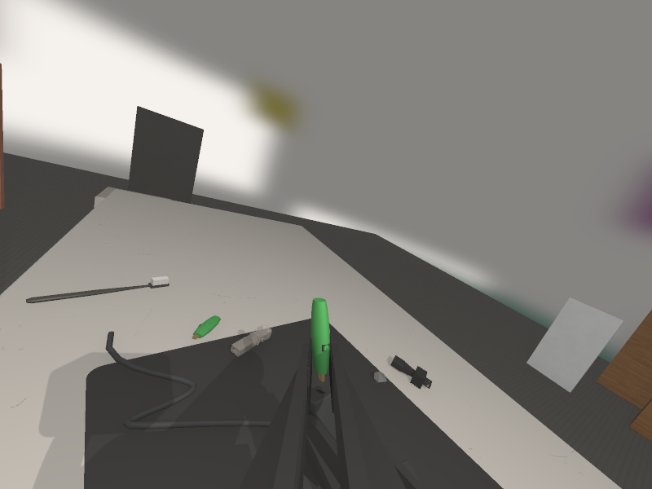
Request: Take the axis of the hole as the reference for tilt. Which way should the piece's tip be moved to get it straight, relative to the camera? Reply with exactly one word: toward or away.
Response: toward
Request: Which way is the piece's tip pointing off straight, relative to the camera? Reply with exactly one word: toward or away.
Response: away
